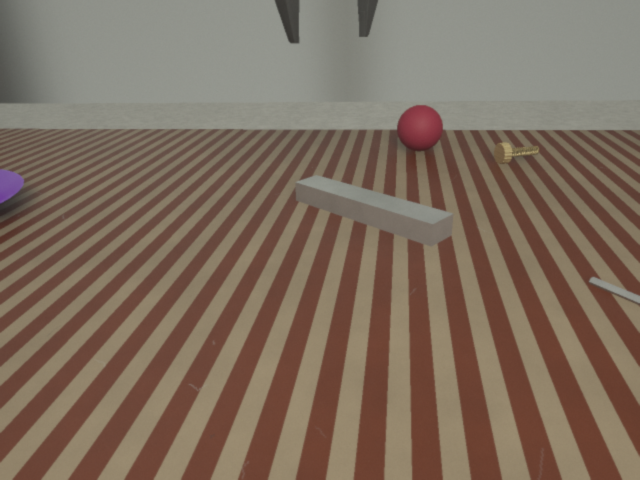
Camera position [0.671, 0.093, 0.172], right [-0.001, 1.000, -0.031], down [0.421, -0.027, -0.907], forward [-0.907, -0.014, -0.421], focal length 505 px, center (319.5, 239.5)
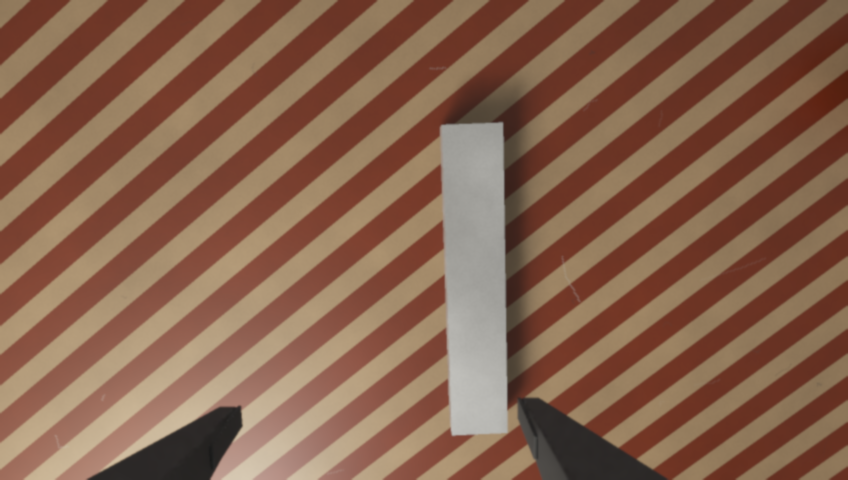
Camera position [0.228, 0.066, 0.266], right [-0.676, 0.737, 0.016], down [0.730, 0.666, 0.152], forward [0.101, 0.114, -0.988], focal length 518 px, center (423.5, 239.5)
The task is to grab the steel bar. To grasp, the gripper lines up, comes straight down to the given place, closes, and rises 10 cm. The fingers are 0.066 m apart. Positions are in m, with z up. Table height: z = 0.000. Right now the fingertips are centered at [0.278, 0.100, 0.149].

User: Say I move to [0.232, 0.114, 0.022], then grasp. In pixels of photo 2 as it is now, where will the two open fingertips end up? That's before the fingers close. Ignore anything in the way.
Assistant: [415, 237] and [553, 233]

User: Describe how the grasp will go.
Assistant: The fingers miss it, and close on air.
